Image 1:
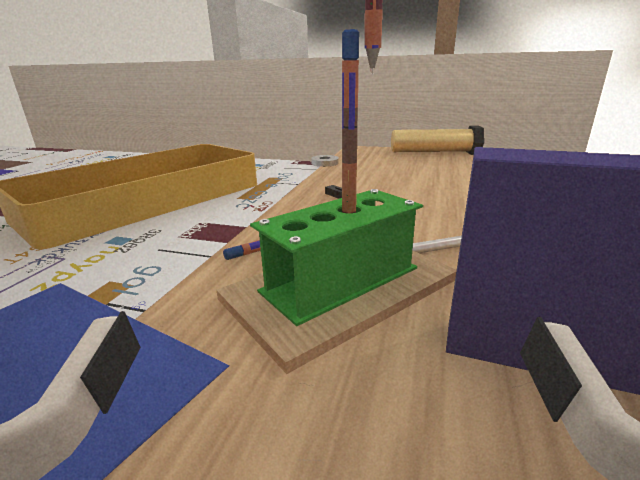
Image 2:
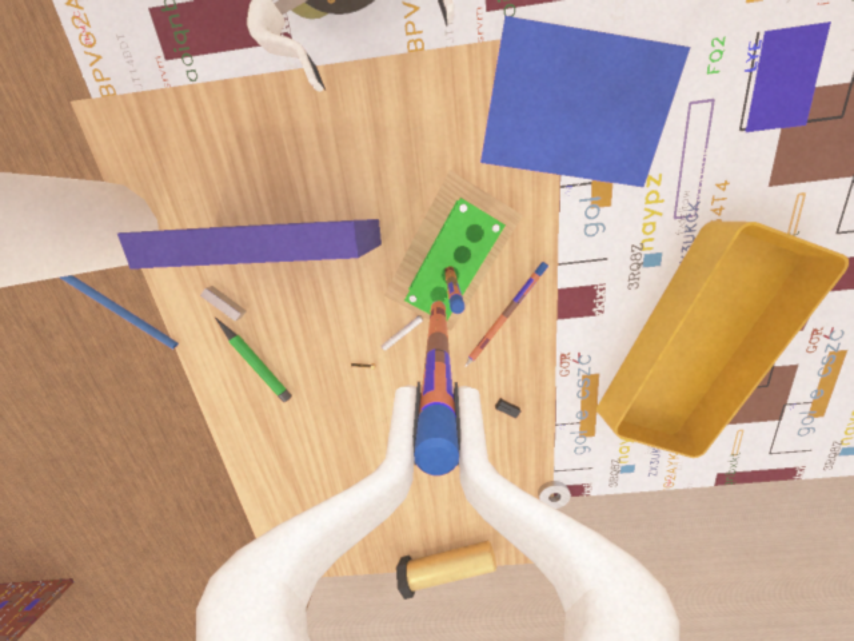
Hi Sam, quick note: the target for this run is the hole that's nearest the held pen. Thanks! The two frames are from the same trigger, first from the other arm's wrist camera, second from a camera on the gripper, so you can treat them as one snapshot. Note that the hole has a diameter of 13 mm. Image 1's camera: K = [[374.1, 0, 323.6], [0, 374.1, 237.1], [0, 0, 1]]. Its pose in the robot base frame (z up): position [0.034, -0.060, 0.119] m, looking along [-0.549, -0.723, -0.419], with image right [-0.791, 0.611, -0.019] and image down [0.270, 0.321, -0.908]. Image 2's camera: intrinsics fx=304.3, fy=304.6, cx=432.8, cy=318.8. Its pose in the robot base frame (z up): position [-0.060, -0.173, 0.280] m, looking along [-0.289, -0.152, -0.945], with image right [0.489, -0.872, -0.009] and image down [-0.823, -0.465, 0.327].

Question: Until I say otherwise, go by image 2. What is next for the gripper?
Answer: Tilt the held pen's rear end 4 degrees toward the bottom of the picture, pivoting on its leading end. Move the held pen 12.1 mm toward the bottom of the picture. Then push it straight in.
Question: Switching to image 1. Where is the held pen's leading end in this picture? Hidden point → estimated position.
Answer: (372, 74)
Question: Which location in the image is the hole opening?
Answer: (372, 201)
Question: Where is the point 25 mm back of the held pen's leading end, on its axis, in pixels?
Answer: (373, 12)
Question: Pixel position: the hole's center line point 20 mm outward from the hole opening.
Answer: (373, 167)
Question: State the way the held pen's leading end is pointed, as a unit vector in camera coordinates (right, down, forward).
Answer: [0.04, 0.88, 0.48]
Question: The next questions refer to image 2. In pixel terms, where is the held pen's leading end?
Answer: (438, 303)
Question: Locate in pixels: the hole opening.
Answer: (438, 294)
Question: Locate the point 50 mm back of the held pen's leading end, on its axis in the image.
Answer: (437, 329)
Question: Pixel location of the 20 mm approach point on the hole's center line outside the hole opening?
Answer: (439, 301)
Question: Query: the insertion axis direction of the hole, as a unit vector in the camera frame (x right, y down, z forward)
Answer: [0.01, -0.33, 0.95]
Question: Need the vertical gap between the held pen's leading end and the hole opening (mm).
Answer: 67.1 mm
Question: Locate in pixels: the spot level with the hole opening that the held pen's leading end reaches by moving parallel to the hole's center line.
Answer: (437, 279)
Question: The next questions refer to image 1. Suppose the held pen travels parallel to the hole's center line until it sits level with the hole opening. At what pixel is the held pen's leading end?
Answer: (367, 208)
